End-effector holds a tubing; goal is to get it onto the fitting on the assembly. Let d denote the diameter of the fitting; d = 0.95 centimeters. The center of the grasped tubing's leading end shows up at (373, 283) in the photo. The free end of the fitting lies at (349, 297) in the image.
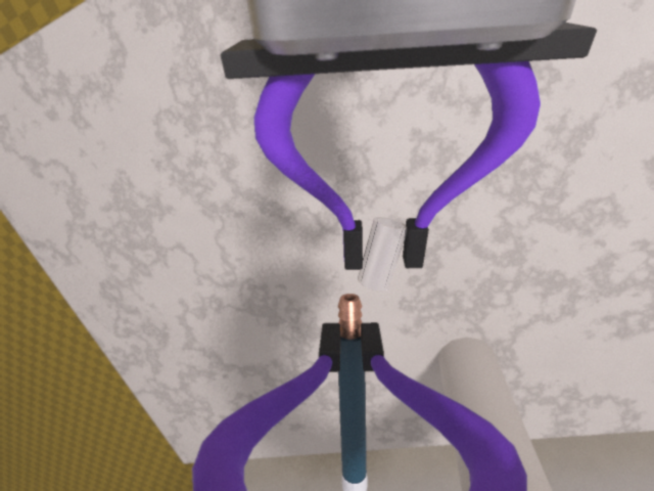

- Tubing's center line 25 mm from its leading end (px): (390, 224)
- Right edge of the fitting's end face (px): (359, 297)
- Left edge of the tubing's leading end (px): (357, 279)
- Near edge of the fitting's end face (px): (349, 302)
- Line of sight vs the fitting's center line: 63°
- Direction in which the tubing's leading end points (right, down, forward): [-0.21, 0.91, 0.35]
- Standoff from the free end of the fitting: 2 mm
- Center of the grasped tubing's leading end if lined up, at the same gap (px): (349, 292)
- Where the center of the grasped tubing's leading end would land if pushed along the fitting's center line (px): (373, 288)
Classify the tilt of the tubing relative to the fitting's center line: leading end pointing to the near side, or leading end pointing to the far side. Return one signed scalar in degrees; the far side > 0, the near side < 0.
2
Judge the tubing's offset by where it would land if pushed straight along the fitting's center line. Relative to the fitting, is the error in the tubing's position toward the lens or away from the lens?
Away from the lens
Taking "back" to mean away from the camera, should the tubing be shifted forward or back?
forward
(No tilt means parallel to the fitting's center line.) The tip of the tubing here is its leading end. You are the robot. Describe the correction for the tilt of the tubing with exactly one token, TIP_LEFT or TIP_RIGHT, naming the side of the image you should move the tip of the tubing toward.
TIP_RIGHT
